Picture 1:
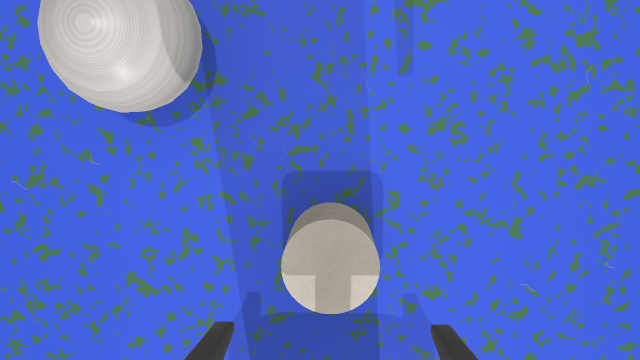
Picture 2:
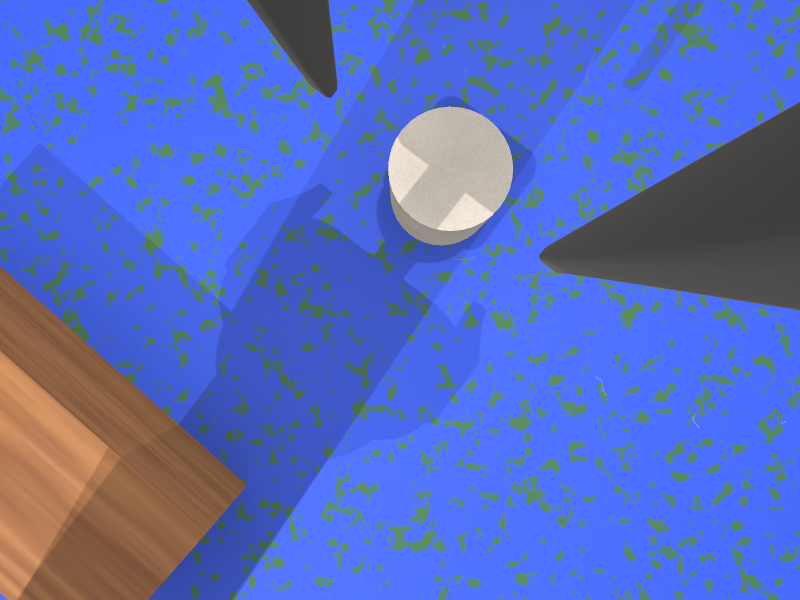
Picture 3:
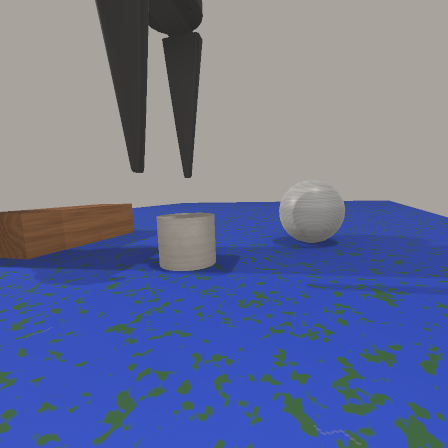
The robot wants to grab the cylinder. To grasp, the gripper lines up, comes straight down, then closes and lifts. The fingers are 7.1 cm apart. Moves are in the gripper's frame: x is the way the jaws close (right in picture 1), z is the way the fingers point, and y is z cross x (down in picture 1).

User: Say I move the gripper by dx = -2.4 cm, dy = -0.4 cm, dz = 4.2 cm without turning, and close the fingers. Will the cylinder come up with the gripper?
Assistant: No.

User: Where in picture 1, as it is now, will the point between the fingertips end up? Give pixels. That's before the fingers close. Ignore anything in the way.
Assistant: (279, 275)

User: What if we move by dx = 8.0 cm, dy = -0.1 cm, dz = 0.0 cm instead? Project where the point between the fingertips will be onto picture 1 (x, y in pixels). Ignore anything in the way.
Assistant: (558, 327)

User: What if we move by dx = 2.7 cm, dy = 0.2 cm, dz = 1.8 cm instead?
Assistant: (399, 312)
